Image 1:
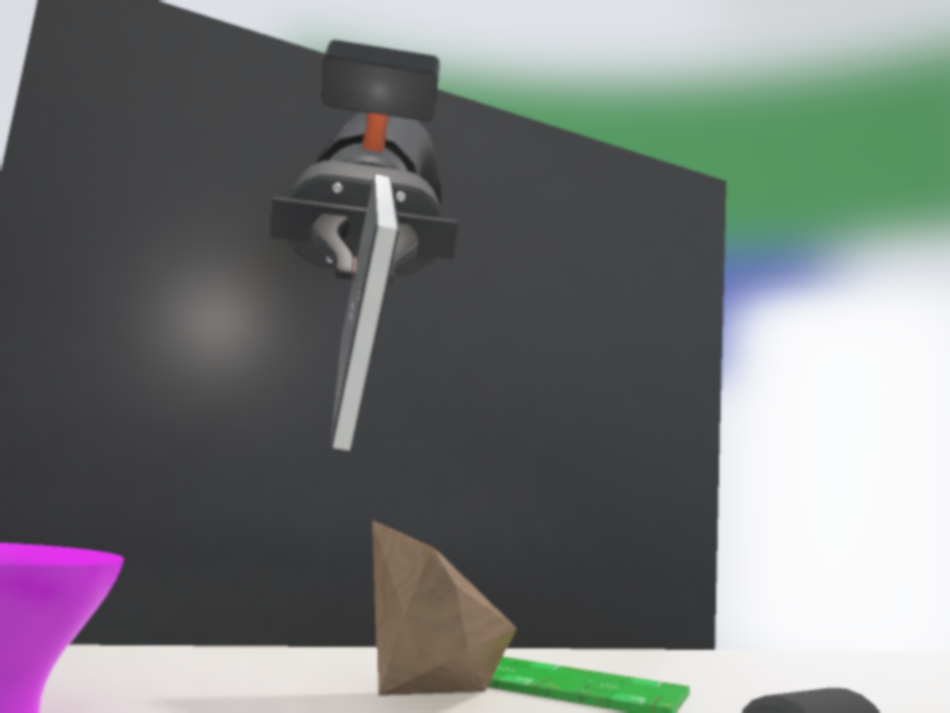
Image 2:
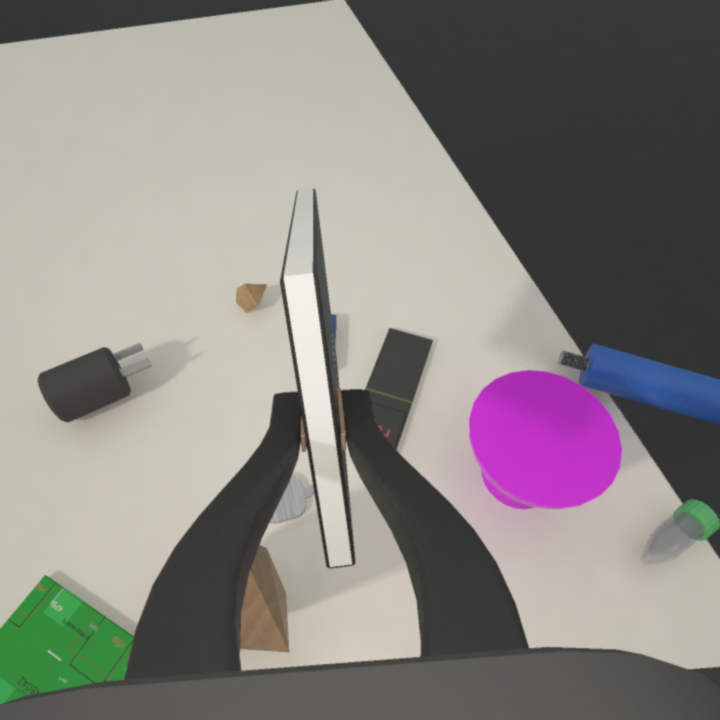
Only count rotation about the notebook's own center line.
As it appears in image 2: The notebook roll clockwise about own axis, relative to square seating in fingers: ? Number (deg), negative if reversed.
-5
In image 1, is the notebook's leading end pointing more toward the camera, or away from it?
Toward
